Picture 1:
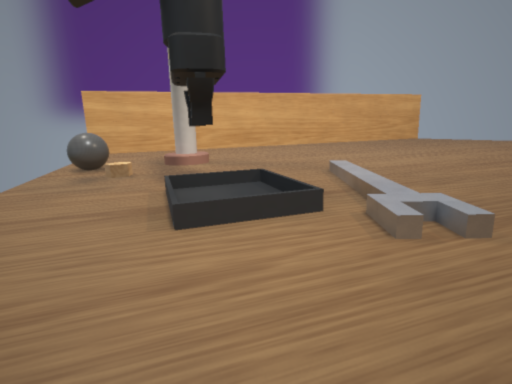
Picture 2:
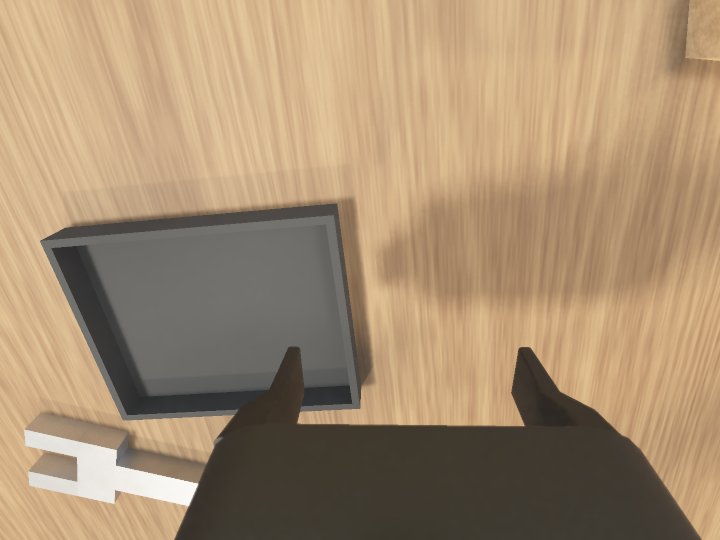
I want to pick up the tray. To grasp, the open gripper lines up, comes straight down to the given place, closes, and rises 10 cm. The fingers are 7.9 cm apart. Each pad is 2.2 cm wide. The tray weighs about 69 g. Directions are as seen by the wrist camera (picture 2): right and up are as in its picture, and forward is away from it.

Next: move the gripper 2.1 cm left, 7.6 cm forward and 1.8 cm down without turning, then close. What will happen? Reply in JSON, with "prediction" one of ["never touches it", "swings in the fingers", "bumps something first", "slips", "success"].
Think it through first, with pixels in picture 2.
Open fingertips: (282, 370) and (425, 370)
Their height above the table: 1.1 cm
Way in: clear.
The fingers overlap it by 0.7 cm from their tips.
Width at the pads: 0.5 cm
Once gripped, the pads press on it head-on.
Weight: about 69 g
Center of mass: (222, 318), 7.7 cm horizontally from the middle of where it's gripped
The pads can hold that.
Answer: {"prediction": "success"}

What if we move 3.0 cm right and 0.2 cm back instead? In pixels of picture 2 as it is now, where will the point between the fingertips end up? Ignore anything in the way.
(488, 372)

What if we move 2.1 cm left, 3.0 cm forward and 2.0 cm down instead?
(352, 399)

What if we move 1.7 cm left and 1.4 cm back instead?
(362, 381)

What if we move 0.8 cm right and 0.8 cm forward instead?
(425, 366)

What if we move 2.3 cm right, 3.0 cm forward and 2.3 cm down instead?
(450, 407)

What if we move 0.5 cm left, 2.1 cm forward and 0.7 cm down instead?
(389, 375)
